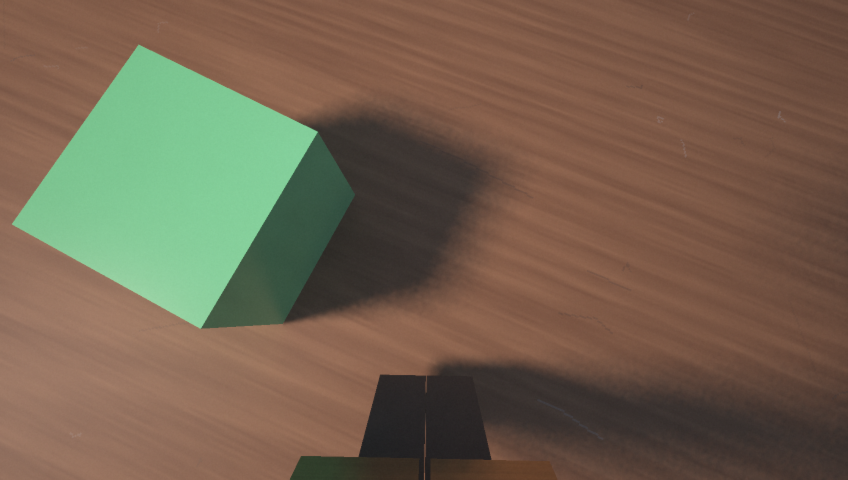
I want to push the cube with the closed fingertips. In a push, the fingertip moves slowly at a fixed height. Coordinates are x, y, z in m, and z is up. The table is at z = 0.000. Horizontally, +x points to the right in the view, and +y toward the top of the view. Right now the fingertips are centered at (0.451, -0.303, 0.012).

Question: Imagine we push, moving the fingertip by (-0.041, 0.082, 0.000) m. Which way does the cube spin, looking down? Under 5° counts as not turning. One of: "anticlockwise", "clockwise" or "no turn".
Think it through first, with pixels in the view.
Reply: The push goes from (425, 406) to (302, 147).
In the view, it goes mostly up.
The center of mass is at (222, 206). Projected to the push's height, it's at (241, 216).
The push's line passes right of the center of mass.
Pushing up, right of the center of mass, turns it counterclockwise.
Answer: anticlockwise
